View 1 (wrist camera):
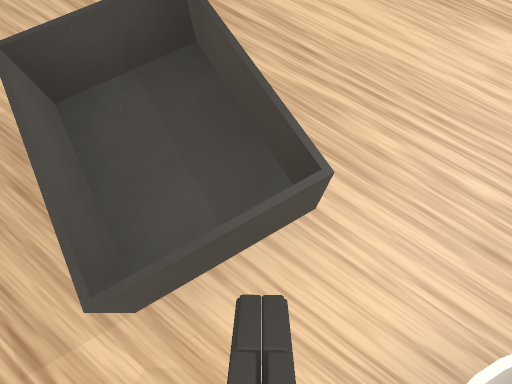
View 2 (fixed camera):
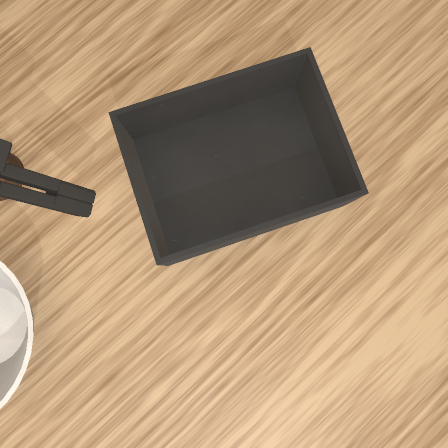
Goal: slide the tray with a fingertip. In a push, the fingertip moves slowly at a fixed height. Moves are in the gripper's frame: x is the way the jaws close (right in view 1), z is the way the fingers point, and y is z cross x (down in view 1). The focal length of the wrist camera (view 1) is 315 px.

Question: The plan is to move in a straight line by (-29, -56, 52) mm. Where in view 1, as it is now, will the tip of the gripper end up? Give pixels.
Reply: (201, 145)

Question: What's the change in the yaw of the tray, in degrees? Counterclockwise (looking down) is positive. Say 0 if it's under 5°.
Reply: 6
